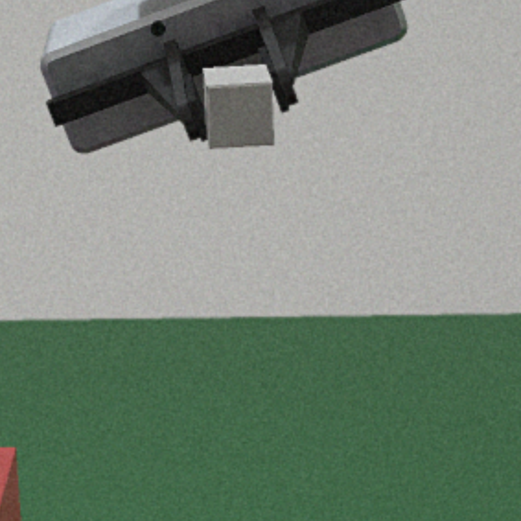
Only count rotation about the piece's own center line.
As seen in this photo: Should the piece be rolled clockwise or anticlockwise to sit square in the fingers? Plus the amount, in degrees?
Anticlockwise, 17°

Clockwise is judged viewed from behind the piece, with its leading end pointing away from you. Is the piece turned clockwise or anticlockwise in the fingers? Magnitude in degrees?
Anticlockwise, 17°

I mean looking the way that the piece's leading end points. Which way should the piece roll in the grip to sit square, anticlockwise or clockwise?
Clockwise

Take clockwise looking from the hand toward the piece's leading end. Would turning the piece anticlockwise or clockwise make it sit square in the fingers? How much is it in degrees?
Clockwise, 17°
